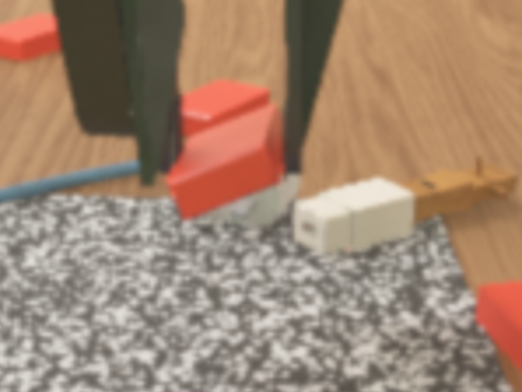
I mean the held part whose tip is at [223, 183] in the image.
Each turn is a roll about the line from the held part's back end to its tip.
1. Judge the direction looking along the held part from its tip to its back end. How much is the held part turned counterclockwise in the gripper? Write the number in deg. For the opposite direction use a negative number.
22
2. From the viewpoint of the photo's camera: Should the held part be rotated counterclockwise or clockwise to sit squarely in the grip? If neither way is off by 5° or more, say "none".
Clockwise
